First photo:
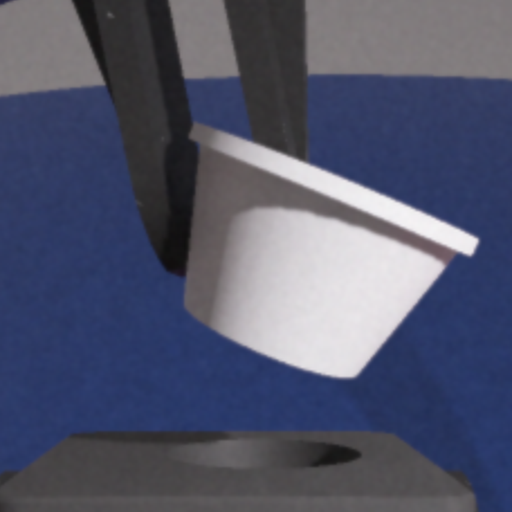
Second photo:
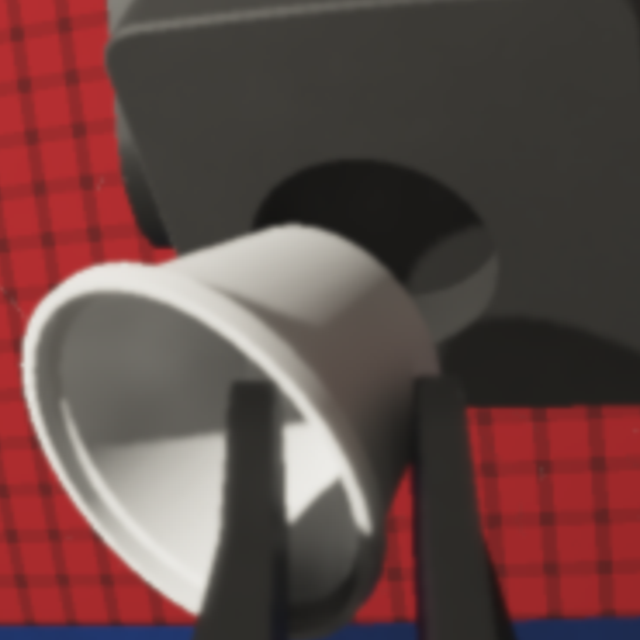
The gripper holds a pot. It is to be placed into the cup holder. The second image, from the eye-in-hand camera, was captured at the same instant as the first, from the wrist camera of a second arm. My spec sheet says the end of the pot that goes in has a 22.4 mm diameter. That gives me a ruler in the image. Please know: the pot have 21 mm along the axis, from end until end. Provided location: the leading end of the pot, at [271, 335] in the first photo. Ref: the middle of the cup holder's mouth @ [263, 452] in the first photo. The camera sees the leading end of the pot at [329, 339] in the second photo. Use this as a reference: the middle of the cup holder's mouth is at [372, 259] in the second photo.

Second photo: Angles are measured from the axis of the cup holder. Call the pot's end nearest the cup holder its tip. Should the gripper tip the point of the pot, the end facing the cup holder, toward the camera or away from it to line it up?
Toward the camera
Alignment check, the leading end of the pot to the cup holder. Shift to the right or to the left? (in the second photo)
Right
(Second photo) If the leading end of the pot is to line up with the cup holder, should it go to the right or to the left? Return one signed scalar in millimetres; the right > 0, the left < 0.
2.0
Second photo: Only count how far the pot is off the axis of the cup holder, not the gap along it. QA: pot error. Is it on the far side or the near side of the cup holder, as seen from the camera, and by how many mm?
Near side, 2.7 mm
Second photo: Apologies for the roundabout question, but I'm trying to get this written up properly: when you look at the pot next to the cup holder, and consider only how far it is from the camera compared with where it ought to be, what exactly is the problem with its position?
It's too close to the camera
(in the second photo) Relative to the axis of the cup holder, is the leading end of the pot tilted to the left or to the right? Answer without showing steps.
Right
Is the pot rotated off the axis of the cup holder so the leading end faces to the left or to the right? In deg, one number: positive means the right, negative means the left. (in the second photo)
24
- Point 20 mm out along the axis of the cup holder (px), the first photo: [264, 291]
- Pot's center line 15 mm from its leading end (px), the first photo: [319, 220]
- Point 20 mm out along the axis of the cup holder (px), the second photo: [334, 409]
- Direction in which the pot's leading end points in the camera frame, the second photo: [0.56, -0.56, 0.62]
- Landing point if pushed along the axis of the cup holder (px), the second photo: [358, 234]
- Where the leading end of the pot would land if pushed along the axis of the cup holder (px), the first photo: [270, 456]
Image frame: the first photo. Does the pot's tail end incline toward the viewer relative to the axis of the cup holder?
Yes
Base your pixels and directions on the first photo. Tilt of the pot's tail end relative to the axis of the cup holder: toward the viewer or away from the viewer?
Toward
